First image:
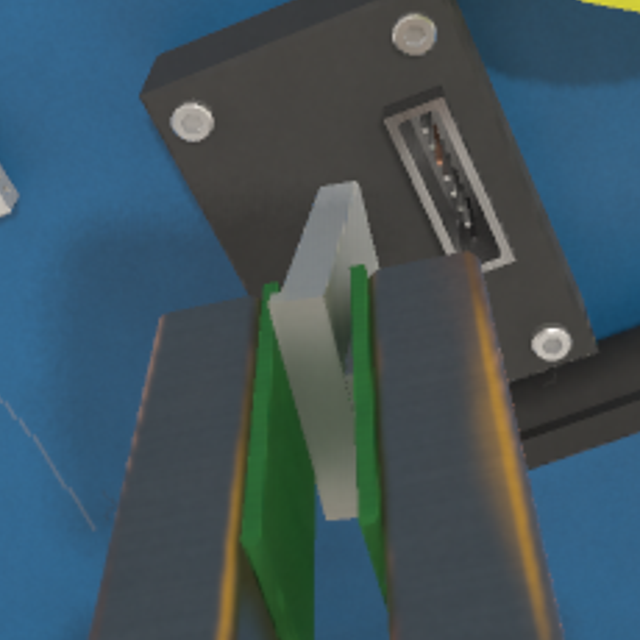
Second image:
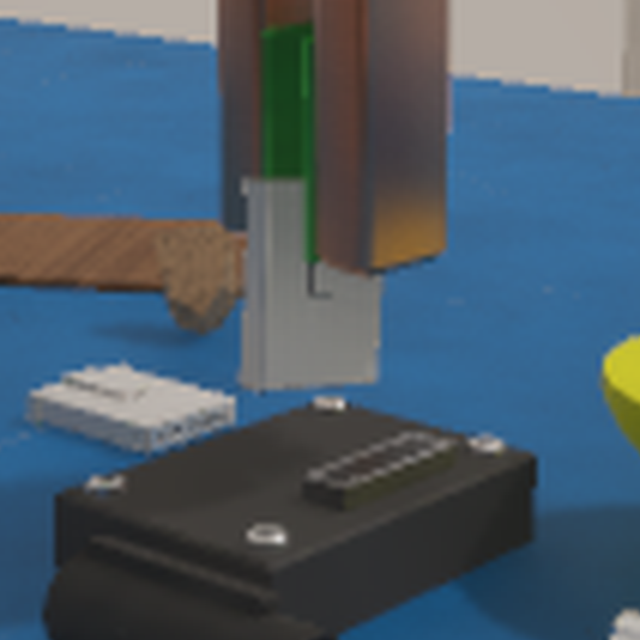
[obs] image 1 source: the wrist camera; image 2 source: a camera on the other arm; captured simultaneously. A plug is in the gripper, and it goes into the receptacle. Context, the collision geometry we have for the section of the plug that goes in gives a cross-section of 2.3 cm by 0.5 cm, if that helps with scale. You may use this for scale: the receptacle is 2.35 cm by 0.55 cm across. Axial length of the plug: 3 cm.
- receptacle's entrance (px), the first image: [451, 192]
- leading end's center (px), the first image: [359, 267]
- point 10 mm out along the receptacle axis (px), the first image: [457, 233]
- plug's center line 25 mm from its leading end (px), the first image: [331, 382]
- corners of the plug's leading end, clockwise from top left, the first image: [318, 186], [358, 179], [398, 346], [360, 351]
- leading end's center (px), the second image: [308, 385]
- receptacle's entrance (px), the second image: [380, 459]
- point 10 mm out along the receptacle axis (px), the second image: [381, 393]
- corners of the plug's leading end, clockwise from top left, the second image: [237, 386], [356, 378], [378, 383], [259, 392]
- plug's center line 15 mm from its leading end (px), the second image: [314, 284]
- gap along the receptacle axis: 8.7 mm
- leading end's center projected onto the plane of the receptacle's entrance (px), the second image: [308, 440]
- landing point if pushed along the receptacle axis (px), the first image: [359, 230]

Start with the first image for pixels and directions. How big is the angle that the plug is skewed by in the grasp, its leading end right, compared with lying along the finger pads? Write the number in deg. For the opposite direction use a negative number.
6

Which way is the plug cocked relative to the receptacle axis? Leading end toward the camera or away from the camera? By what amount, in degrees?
away, 7°

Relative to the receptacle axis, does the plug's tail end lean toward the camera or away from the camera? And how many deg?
toward, 7°

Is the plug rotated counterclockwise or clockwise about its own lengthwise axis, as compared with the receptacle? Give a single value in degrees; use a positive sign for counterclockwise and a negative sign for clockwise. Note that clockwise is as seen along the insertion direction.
-10

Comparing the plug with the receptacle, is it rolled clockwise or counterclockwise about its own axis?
clockwise

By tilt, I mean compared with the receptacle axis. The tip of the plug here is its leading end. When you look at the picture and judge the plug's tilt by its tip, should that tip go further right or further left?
The tip should go further left.

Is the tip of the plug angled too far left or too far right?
Too far right

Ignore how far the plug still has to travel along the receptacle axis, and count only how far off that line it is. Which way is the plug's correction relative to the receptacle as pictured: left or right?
Right

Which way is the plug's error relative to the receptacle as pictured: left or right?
Left

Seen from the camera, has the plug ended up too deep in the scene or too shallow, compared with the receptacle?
Too deep

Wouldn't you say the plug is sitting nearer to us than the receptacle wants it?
No

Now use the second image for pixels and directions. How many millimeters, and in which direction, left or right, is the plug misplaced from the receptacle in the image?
10.6 mm, left

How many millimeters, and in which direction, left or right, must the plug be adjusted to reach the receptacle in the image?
10.6 mm, right
